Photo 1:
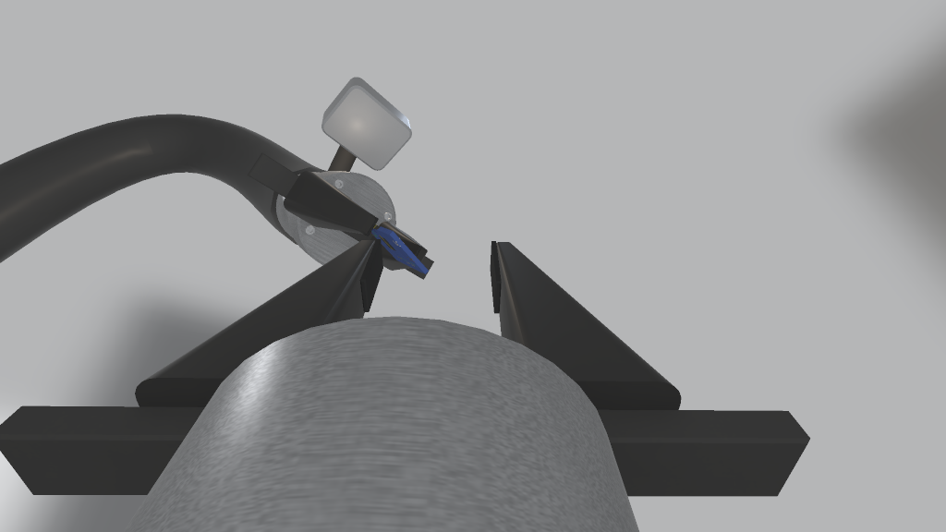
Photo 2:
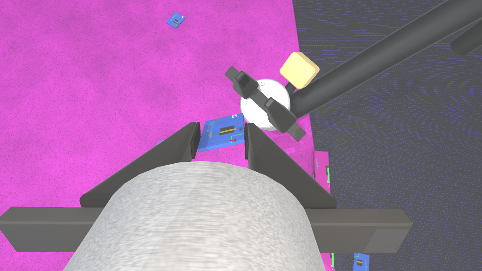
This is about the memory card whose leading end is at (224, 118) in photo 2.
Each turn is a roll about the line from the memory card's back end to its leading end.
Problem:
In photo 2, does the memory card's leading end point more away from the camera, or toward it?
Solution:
Away

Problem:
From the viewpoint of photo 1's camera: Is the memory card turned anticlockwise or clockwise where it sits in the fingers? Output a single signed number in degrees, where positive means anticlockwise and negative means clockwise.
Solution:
-15
